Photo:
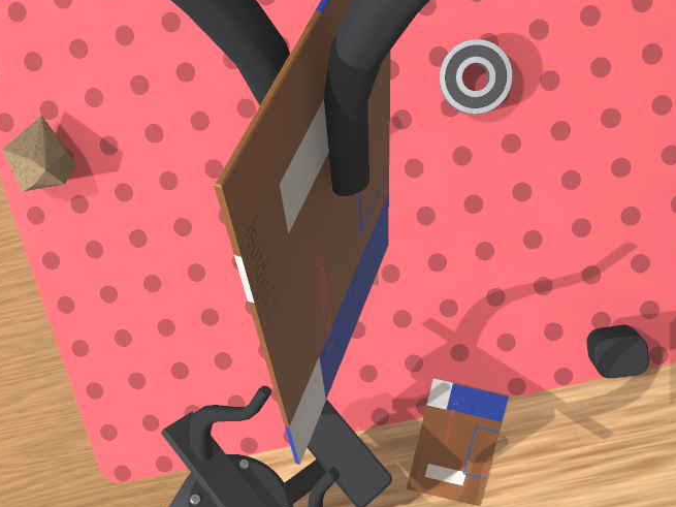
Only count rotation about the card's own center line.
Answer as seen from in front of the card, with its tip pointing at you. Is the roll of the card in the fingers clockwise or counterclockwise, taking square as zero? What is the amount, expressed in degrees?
19 deg counterclockwise
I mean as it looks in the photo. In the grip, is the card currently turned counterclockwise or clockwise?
clockwise
